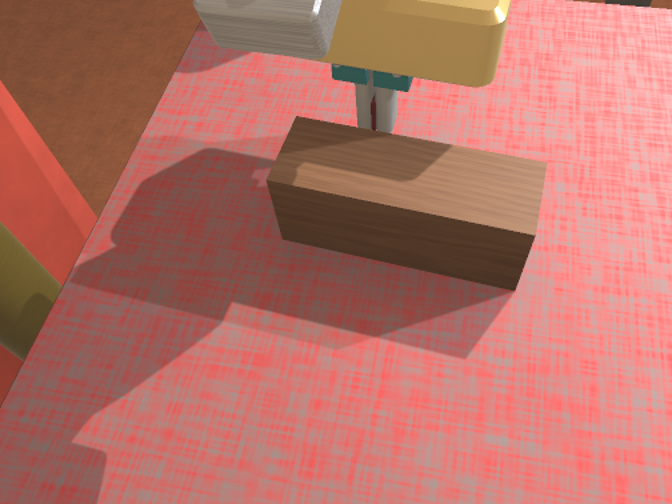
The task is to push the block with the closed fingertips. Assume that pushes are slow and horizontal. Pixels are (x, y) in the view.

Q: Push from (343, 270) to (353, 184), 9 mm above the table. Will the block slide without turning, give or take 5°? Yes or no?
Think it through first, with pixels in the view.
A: In the view, it goes mostly up.
The center of mass is at (405, 203). Projected to the push's height, it's at (404, 223).
The push's line passes left of the center of mass.
Pushing up, left of the center of mass, turns it clockwise.
Answer: No
